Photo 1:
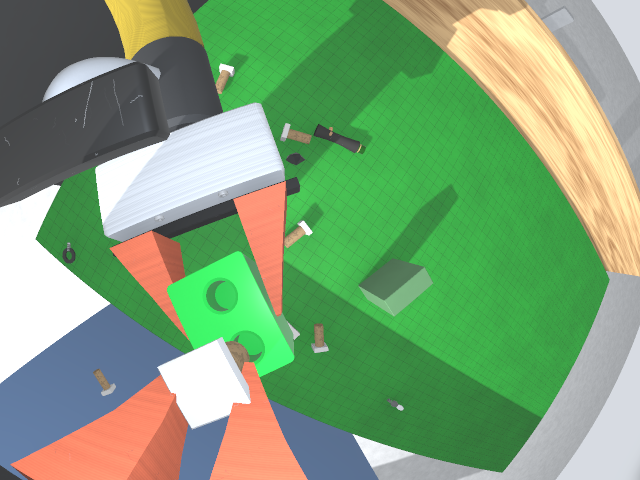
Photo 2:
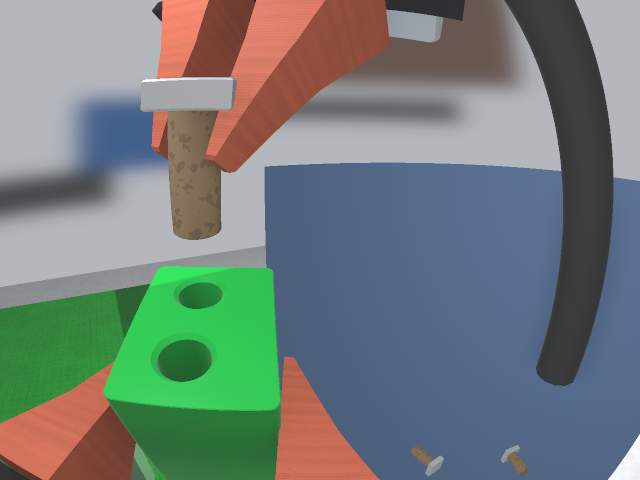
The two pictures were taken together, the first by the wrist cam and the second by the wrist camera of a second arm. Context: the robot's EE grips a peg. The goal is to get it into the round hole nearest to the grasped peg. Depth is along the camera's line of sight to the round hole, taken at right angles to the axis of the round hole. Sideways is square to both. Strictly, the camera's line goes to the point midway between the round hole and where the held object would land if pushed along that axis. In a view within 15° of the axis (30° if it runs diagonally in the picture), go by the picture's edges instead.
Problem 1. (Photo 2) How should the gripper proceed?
Move the peg 1 mm left and 2 mm away from the camera. Then guide it straight in.
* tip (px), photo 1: (232, 357)
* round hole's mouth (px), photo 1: (246, 348)
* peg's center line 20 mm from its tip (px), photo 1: (219, 371)
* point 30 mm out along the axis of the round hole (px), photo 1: (234, 364)
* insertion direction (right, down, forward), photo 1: [-0.09, 0.15, 0.98]
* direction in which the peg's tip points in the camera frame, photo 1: [-0.06, 0.15, 0.99]
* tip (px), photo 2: (197, 228)
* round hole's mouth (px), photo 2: (199, 291)
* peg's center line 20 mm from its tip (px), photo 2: (194, 152)
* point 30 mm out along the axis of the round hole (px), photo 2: (189, 194)
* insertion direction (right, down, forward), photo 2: [-0.09, 0.89, 0.44]
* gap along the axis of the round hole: 21 mm
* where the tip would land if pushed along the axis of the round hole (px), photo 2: (204, 294)
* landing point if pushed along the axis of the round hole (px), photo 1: (241, 347)
